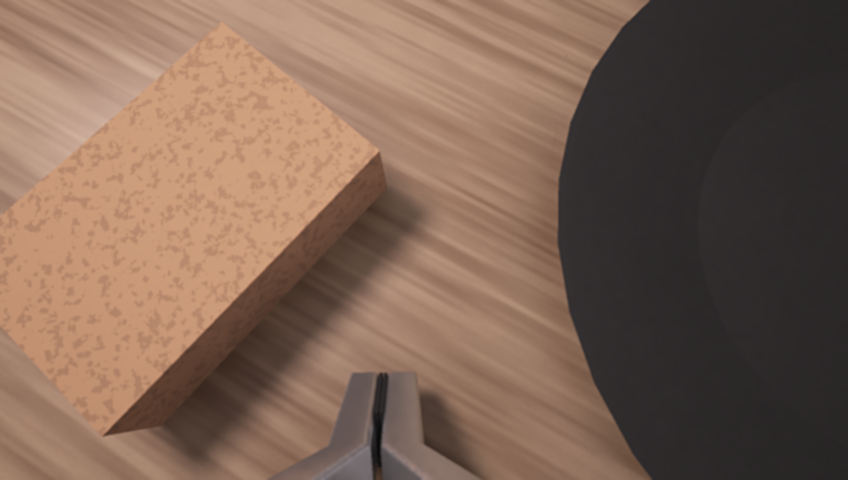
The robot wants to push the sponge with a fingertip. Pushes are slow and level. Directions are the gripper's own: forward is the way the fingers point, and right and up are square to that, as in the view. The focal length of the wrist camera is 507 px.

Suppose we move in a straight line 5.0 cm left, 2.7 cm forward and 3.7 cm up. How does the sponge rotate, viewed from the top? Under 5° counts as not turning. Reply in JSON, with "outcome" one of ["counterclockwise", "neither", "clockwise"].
{"outcome": "neither"}

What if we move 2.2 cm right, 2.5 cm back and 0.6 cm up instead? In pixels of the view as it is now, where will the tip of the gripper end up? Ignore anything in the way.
(464, 441)

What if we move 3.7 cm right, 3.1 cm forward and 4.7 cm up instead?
(497, 216)

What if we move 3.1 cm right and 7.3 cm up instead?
(493, 158)
